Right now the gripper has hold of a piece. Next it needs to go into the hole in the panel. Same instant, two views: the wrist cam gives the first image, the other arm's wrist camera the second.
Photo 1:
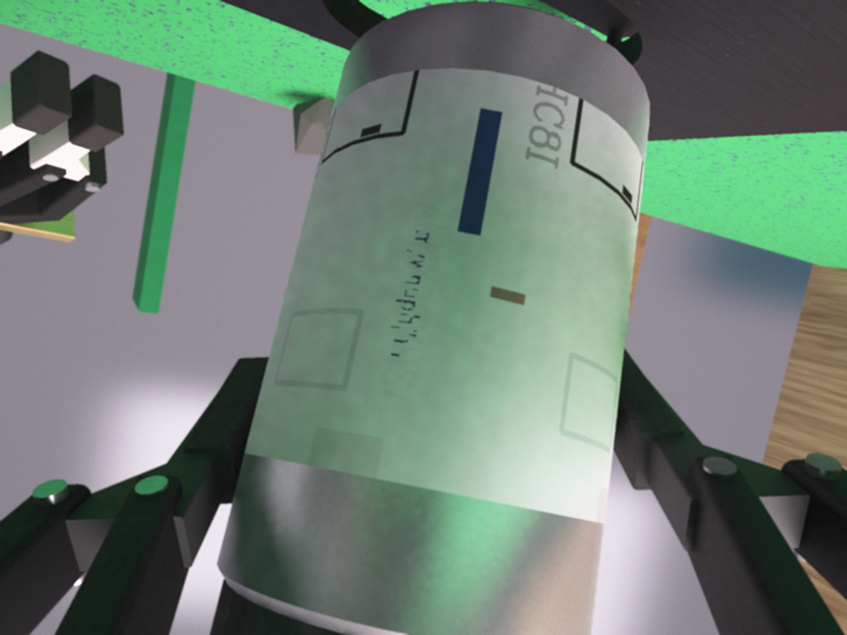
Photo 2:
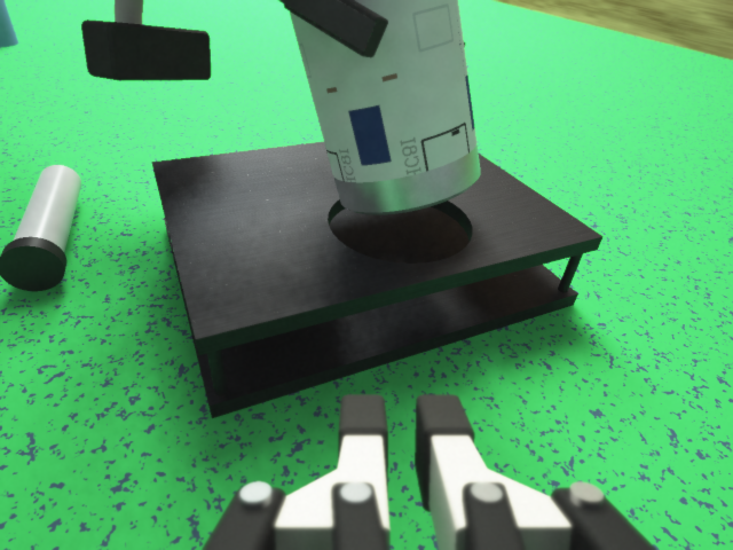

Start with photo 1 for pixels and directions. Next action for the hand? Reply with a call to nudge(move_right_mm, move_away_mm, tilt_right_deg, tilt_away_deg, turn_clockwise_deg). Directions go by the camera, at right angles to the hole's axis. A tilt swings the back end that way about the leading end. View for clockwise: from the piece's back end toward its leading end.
nudge(-6.0, -0.1, -1, 20, 0)
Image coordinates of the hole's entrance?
(478, 32)
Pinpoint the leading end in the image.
(492, 106)
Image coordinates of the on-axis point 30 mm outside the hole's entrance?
(450, 173)
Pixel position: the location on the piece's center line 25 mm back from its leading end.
(472, 212)
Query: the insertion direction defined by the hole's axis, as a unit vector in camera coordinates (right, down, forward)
[0.19, -0.98, -0.09]
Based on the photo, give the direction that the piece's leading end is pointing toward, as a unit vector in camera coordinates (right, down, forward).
[0.19, -0.95, 0.25]
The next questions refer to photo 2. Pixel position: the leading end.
(409, 188)
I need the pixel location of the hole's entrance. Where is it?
(400, 220)
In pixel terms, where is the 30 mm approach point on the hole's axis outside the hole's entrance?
(407, 160)
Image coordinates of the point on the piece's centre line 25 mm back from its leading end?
(398, 134)
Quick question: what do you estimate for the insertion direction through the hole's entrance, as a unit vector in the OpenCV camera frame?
[-0.06, 0.80, 0.60]
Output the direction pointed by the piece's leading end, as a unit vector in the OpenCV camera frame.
[0.23, 0.87, 0.43]
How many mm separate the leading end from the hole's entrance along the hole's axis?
14.4 mm
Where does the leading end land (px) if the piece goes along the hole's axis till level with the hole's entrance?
(405, 215)
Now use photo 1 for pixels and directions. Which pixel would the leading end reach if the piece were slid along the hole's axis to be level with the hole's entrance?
(506, 38)
